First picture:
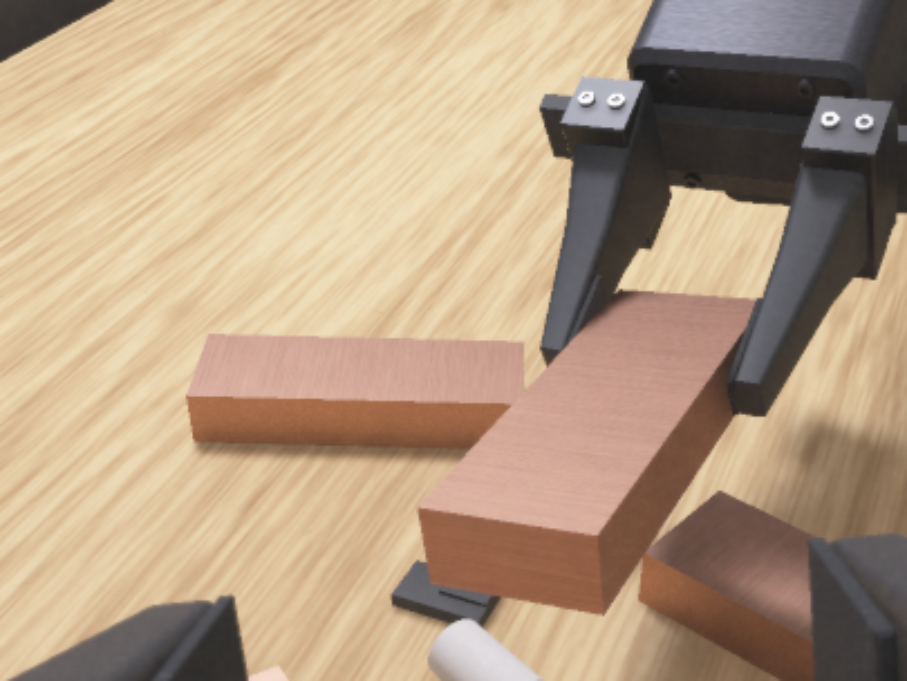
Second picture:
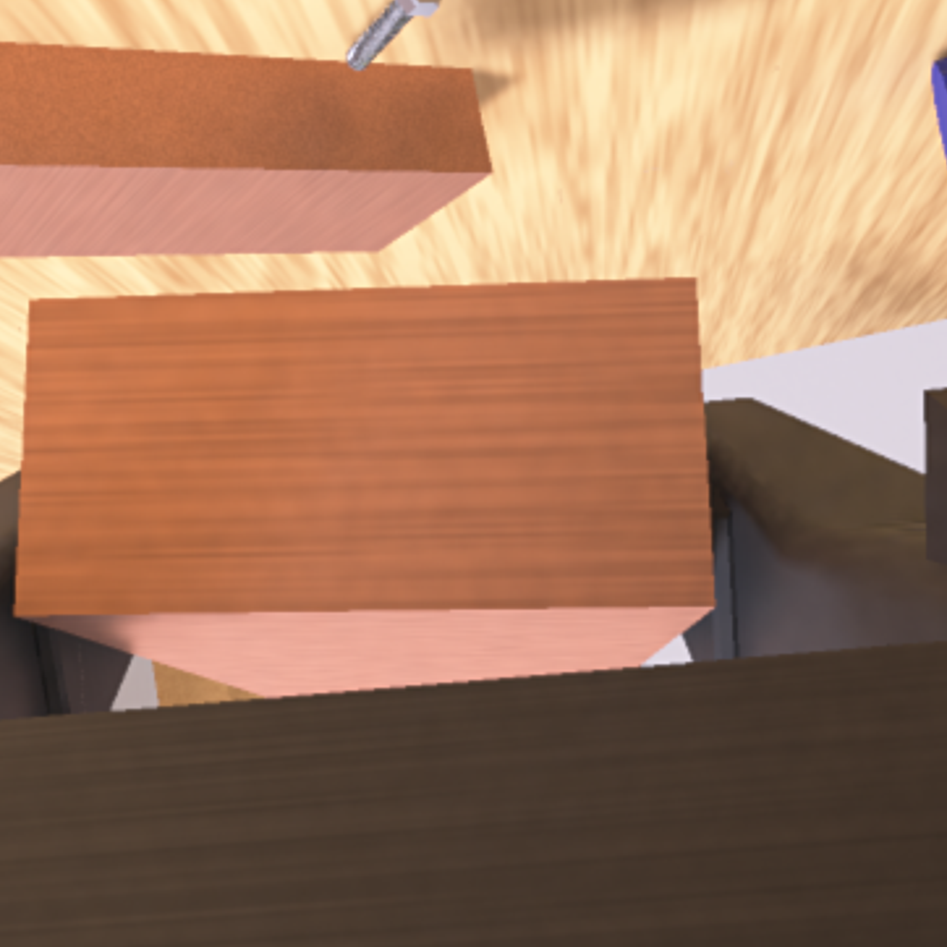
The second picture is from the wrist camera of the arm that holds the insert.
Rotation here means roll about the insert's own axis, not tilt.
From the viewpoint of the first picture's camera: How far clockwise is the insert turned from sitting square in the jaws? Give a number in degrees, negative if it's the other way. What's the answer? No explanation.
-4
